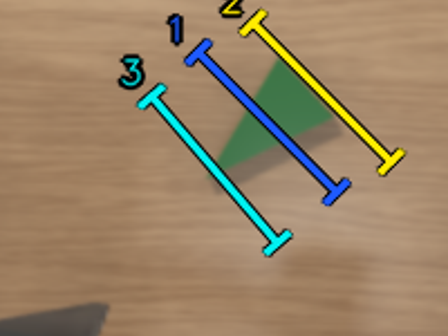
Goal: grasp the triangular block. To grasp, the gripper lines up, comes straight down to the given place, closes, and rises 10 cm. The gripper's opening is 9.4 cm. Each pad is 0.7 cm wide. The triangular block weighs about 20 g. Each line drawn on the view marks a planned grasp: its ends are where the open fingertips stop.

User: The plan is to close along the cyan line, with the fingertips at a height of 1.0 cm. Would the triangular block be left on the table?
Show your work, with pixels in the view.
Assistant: Open fingertips: (151, 96) and (277, 242)
Way in: clear.
The fingers overlap it by 0.6 cm from their tips.
Width at the pads: 0.4 cm
Once gripped, the pads press on it about 15° from head-on.
Weight: about 20 g
Center of mass: (273, 117), 3.8 cm horizontally from the middle of where it's gripped
The pads can hold that.
Answer: No
